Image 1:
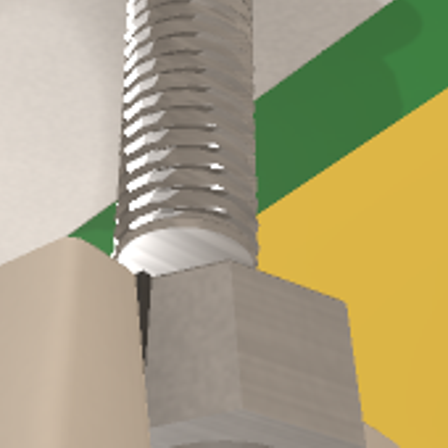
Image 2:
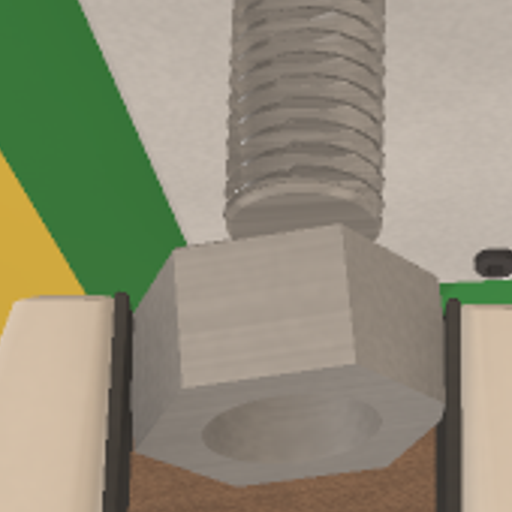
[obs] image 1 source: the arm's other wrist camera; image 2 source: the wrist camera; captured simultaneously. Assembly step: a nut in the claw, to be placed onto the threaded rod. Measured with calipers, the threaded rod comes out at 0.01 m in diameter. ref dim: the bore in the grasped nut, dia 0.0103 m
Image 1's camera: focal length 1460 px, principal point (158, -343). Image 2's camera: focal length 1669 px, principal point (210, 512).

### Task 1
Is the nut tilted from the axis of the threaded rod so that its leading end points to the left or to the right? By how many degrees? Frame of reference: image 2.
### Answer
left, 6°
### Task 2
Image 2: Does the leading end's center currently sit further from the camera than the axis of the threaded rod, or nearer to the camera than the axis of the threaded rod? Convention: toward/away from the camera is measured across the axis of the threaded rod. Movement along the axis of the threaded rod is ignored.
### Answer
nearer
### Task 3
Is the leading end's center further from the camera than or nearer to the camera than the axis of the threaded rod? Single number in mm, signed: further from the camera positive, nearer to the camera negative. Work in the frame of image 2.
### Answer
-2.7
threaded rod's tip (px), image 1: (185, 266)
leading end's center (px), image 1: (202, 330)
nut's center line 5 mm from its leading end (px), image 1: (208, 414)
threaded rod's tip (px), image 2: (303, 229)
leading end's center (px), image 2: (279, 296)
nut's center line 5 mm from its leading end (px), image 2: (286, 374)
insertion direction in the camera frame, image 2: [0.04, -0.95, 0.32]
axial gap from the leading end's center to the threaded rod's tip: 5.9 mm
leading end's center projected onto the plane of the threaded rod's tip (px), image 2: (282, 207)
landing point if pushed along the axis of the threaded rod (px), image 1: (203, 243)
